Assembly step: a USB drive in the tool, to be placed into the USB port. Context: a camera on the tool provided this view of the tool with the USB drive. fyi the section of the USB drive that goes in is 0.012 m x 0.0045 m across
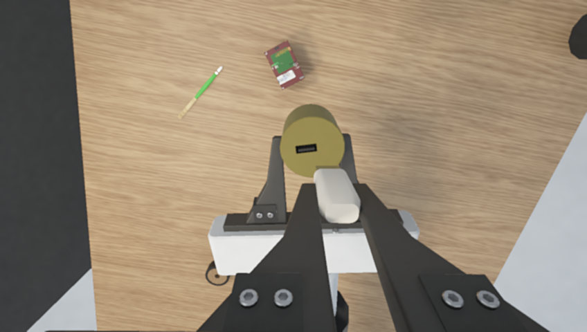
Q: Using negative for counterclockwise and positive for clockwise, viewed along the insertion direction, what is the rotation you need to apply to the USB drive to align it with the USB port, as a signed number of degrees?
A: -8°

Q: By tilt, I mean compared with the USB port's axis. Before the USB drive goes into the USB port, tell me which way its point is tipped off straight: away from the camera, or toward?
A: Away

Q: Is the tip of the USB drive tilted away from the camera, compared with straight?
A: Yes

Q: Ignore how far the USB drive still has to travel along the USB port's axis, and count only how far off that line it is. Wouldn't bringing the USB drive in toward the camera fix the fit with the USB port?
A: Yes

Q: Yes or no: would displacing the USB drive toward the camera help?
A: Yes

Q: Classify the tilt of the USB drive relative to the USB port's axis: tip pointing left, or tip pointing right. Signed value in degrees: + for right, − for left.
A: -2

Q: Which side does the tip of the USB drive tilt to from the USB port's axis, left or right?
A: Left

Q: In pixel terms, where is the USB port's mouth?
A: [306, 148]

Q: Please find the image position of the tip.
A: [327, 169]

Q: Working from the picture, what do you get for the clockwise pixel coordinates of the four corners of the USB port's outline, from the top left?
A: [295, 145], [316, 143], [317, 151], [296, 153]

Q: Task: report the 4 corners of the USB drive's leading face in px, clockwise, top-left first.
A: [315, 165], [339, 165], [338, 173], [315, 173]

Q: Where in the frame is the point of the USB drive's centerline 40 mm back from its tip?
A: [339, 205]

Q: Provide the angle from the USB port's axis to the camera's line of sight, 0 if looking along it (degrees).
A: 20 deg

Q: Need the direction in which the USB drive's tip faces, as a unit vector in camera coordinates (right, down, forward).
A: [0.01, -0.33, 0.94]

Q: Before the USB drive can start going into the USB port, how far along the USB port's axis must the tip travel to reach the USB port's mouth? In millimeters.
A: 23.5 mm

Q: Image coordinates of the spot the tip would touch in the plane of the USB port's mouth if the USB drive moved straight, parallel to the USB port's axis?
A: [323, 153]
